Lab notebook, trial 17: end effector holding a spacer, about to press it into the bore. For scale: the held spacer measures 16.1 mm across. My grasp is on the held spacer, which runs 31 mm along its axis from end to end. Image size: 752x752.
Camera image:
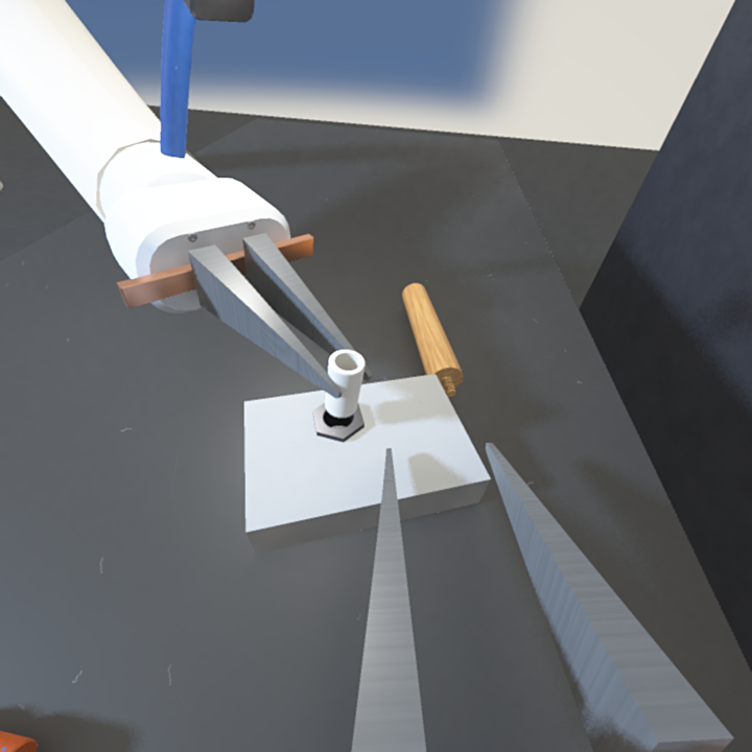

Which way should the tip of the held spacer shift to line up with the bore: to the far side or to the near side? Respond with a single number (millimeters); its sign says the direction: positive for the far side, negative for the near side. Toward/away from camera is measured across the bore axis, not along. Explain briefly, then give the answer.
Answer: Leading end at [341, 404], bore at [338, 416]
Gap along the axis ≈ 9.4 mm
Pushed straight in, it lands at [341, 416]
Its miss has a component of 0.1 px to the far side
Scale that way ≈ 1.48 px/mm
Offset = 0.1 / 1.48 = 0.1 mm
Answer: -0.1

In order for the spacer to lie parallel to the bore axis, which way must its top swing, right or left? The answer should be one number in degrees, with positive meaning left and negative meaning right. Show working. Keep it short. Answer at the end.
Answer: Leading end at [341, 404]
30 mm back along its center line: [347, 362]
If it were straight, that would be at [340, 360]
The difference has a component of 6.6 px right
At about 2.23 px/mm, that's 6.6 / 2.23 = 3.0 mm
Its top leans asin(3.0 / 30) = 6° that way, so its leading end points left
Answer: 6

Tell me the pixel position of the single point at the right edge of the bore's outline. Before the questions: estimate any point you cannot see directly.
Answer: [353, 416]

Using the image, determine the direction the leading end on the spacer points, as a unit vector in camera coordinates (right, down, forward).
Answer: [-0.16, 0.68, 0.72]

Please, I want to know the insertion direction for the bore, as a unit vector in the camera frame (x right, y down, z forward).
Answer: [-0.05, 0.72, 0.69]

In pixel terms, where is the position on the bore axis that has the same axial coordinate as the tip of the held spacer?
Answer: [337, 404]

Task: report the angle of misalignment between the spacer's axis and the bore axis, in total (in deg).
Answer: 6
